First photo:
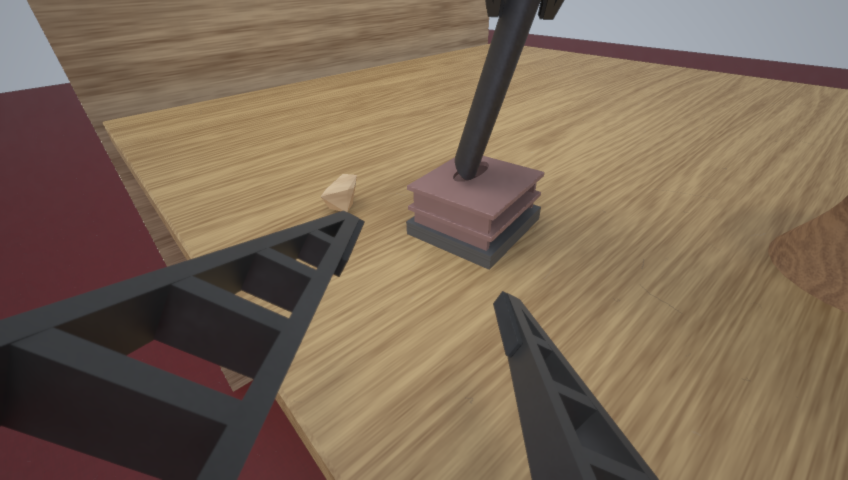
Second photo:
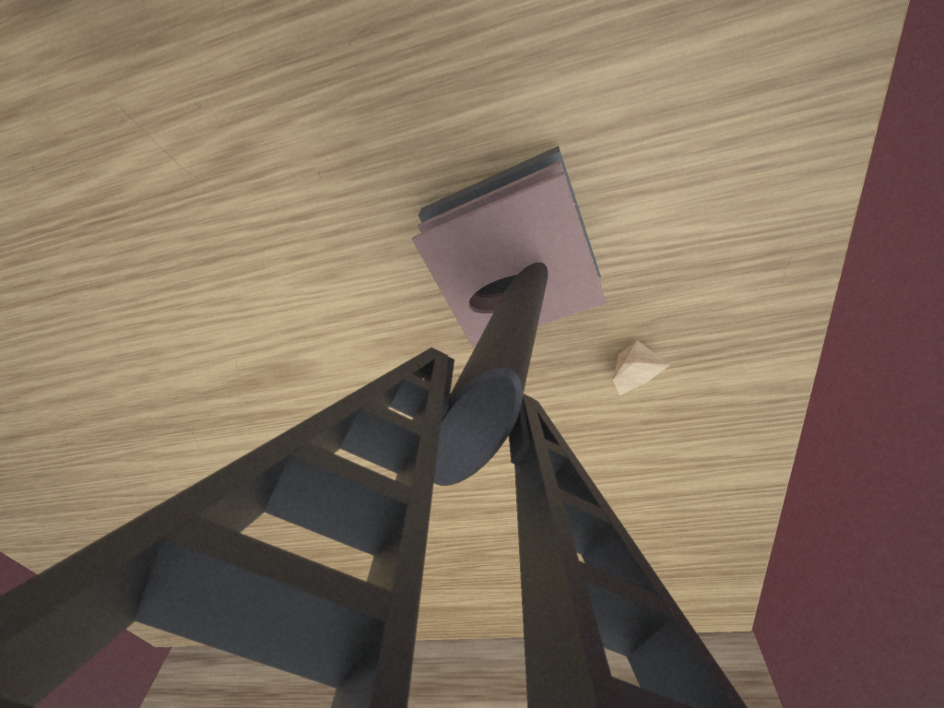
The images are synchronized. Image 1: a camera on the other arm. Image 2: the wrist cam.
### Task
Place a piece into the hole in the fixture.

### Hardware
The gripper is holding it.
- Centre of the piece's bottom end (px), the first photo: (465, 165)
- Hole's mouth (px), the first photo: (471, 171)
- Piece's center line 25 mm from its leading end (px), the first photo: (477, 131)
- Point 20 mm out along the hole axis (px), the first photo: (472, 142)
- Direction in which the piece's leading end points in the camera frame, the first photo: [-0.21, 0.69, 0.69]
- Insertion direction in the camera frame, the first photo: [0.02, 0.81, 0.58]
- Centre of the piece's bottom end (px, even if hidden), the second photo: (521, 296)
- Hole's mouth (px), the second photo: (505, 294)
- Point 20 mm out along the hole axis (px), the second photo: (504, 318)
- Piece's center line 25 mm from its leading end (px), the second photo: (515, 313)
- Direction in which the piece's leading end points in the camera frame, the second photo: [0.20, -0.38, 0.90]
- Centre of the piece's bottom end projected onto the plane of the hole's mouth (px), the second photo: (521, 288)
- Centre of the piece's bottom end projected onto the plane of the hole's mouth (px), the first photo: (464, 175)
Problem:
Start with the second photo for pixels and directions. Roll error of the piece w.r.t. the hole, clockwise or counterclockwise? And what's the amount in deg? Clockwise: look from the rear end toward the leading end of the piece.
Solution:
Counterclockwise, 37°
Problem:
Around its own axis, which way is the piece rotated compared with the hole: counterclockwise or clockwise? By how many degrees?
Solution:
Counterclockwise, 37°
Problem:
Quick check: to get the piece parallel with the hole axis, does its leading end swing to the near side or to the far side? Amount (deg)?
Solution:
Near side, 15°
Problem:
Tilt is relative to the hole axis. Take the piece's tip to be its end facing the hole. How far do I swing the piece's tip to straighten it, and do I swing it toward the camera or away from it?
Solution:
15°, toward the camera
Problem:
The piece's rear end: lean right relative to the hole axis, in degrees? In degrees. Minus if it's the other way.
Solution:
-7
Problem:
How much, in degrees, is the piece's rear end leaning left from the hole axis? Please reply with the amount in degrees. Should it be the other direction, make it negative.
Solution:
+7
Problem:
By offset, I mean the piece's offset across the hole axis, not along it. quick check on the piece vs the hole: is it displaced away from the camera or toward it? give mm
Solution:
toward the camera, 2.9 mm
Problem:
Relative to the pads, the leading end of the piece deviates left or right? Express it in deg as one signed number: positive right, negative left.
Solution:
+10
